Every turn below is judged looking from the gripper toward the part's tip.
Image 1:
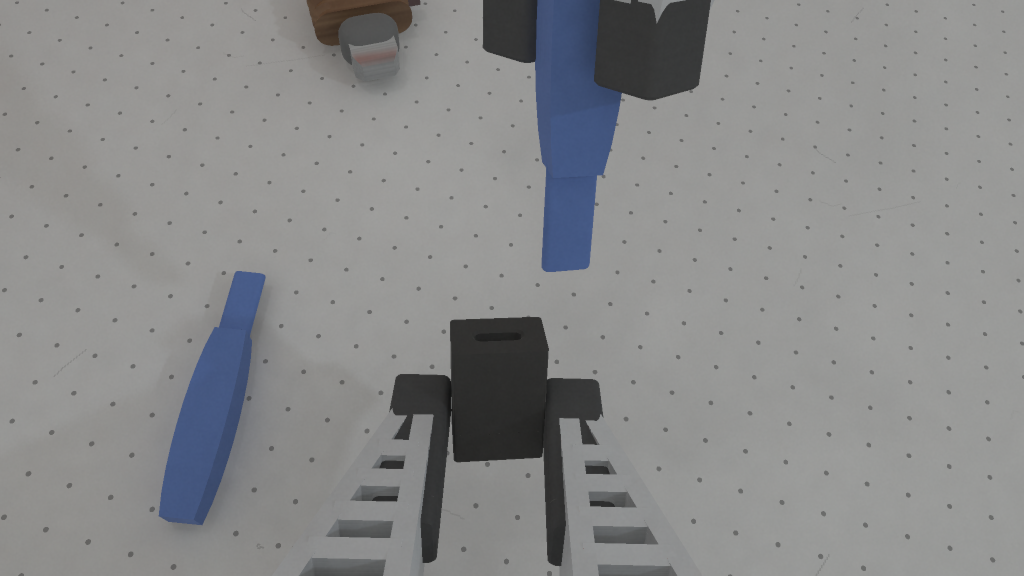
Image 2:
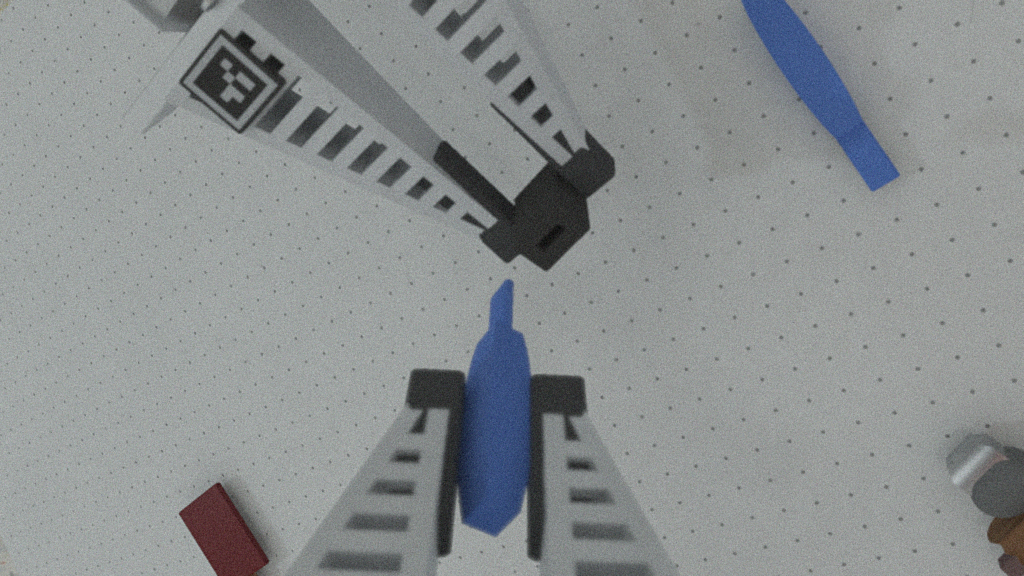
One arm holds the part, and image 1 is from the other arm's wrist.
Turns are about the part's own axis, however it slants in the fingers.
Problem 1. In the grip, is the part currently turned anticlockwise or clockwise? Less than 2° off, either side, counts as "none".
clockwise
